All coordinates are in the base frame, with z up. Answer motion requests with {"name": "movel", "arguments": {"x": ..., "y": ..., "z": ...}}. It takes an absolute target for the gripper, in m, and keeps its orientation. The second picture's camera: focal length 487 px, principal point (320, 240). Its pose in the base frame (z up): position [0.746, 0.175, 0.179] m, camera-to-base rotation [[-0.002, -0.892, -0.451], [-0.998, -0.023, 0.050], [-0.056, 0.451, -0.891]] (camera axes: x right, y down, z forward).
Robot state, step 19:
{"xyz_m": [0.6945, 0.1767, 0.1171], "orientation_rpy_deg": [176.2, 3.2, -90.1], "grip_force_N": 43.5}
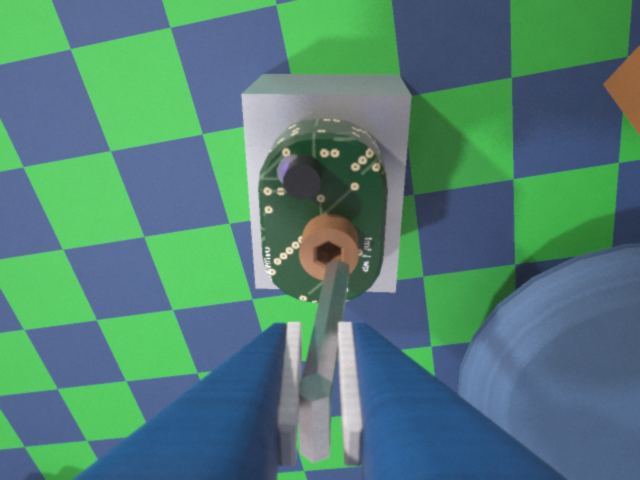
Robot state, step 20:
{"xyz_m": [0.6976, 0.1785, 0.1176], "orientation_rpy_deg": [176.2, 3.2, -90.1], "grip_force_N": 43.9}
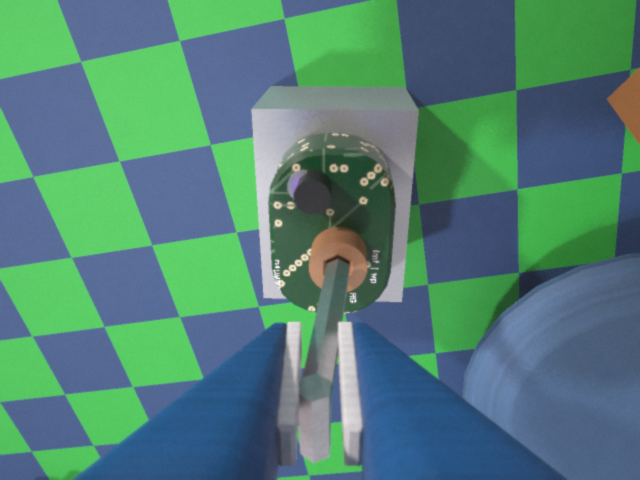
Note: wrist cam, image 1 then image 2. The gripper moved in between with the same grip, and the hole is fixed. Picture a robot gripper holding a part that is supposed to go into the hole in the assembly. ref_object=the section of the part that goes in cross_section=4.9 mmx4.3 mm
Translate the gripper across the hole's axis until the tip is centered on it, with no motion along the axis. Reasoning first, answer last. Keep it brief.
Now at [0.6976, 0.1785, 0.1176]
Move by [-0.0016, 0.0001, 0.0000]
x: 0.6976 - 0.0016 = 0.6960
y: 0.1785 + 0.0001 = 0.1786
z: 0.1176 + 0.0000 = 0.1176
Answer: {"name": "movel", "arguments": {"x": 0.6960, "y": 0.1786, "z": 0.1176}}

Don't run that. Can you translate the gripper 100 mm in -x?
{"name": "movel", "arguments": {"x": 0.5976, "y": 0.1785, "z": 0.1176}}
